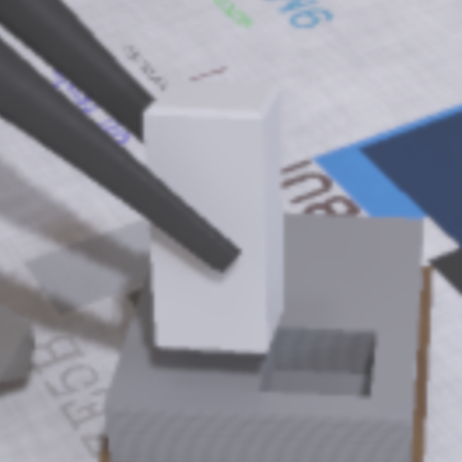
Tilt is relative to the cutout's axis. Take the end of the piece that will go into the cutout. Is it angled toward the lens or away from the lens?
Toward the lens
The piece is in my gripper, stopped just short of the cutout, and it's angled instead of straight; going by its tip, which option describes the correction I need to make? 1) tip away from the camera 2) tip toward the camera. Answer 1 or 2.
1
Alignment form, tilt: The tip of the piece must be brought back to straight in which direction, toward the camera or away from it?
The tip must be brought back 11° away from the camera.
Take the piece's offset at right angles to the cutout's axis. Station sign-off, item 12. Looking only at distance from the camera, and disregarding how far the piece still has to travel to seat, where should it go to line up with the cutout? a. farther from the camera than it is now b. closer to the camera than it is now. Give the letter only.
b
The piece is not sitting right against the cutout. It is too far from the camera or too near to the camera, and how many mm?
Too far from the camera, by 2.3 mm.
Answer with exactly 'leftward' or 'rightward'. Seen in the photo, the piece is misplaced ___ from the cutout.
leftward
